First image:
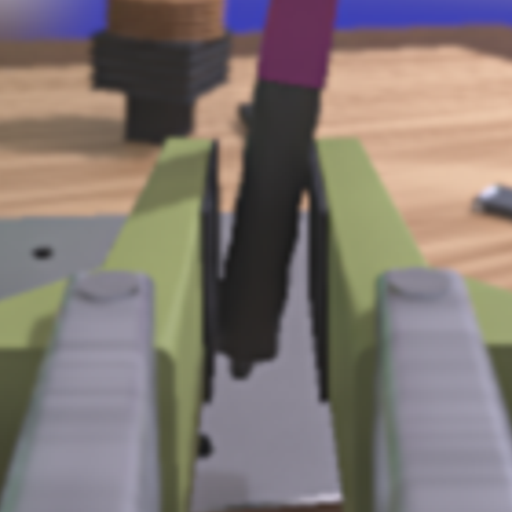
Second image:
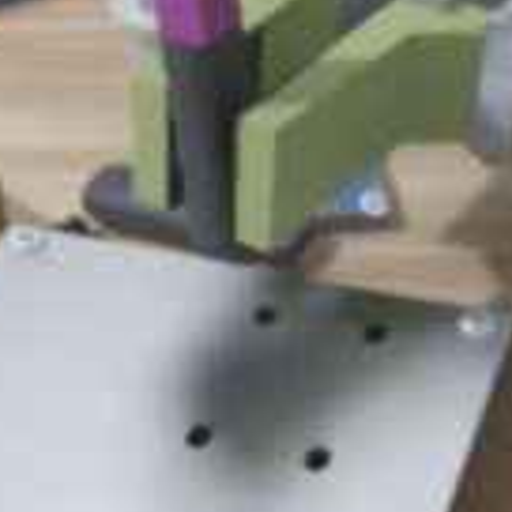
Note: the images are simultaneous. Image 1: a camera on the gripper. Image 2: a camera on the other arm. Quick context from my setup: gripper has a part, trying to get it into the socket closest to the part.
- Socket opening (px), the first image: (197, 445)
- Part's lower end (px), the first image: (239, 373)
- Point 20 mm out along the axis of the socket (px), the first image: (204, 295)
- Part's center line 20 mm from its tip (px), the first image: (264, 221)
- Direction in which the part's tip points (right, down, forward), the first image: [-0.16, 0.98, 0.15]
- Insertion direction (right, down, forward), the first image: [-0.06, 0.98, 0.16]
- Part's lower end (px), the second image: (236, 258)
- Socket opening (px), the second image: (266, 314)
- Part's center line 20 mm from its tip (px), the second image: (219, 143)
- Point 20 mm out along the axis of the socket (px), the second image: (263, 207)
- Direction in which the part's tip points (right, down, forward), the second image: [0.06, 0.76, 0.65]
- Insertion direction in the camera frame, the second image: [-0.04, 0.74, 0.67]
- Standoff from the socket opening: 10 mm
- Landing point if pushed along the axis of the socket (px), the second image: (238, 308)
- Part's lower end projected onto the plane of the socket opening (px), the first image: (234, 443)

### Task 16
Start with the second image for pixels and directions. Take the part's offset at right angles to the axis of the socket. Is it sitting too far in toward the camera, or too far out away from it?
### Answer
Too far out away from it

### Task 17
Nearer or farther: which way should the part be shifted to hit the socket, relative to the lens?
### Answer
Nearer

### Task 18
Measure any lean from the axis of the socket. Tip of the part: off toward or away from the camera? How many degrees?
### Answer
Toward, 3°

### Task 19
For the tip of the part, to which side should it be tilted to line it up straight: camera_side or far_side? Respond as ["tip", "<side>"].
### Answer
["tip", "far_side"]

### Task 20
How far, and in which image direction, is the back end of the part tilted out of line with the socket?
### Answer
5° to the left

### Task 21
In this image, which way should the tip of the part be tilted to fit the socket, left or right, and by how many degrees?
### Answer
Left, 5 degrees

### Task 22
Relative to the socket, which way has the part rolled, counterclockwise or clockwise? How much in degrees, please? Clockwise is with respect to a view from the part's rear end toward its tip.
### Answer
Unclear from this view: somewhere between 23° clockwise and 7° counterclockwise. A closer look or another angle would help.

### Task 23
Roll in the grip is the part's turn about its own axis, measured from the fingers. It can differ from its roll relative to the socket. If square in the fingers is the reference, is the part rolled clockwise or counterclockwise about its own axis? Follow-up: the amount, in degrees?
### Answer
Unclear from this view: probably between 26° clockwise and 4° counterclockwise. A closer look or another angle would help.

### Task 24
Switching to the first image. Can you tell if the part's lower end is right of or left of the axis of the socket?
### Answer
Right

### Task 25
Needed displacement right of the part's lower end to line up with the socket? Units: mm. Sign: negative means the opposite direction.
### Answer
-5
